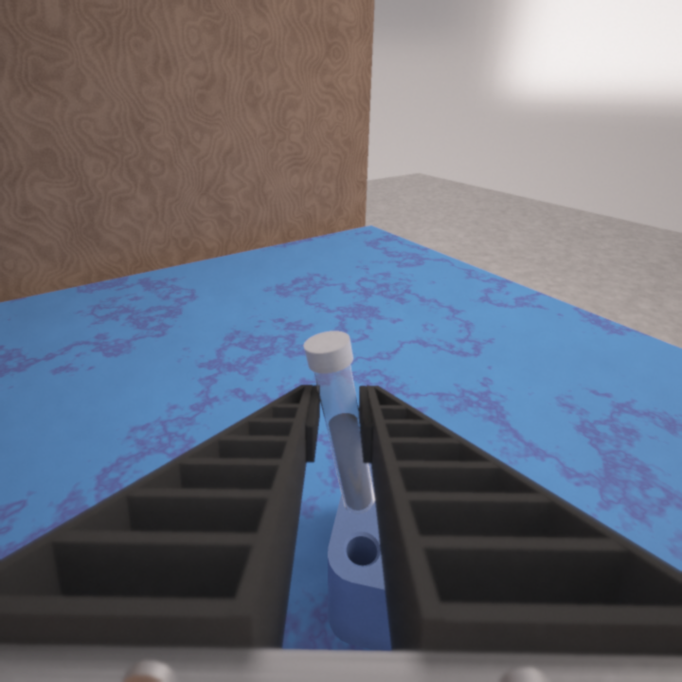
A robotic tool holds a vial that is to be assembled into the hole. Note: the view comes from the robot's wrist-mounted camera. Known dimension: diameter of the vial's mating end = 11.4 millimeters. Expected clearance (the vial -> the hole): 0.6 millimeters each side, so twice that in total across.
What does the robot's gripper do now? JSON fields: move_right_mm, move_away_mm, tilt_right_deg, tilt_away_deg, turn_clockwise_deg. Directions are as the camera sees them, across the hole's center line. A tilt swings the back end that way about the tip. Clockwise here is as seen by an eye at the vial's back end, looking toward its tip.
{"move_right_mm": 2.0, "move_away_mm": 0.1, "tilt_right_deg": 10, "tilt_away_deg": -4, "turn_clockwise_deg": 0}
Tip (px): [359, 502]
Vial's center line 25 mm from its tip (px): [348, 450]
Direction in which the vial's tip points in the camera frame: [0.17, 0.88, 0.45]
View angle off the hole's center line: 31.5°
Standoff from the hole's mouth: 29.3 mm
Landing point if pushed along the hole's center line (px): [356, 548]
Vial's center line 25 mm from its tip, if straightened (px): [361, 454]
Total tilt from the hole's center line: 11.2°
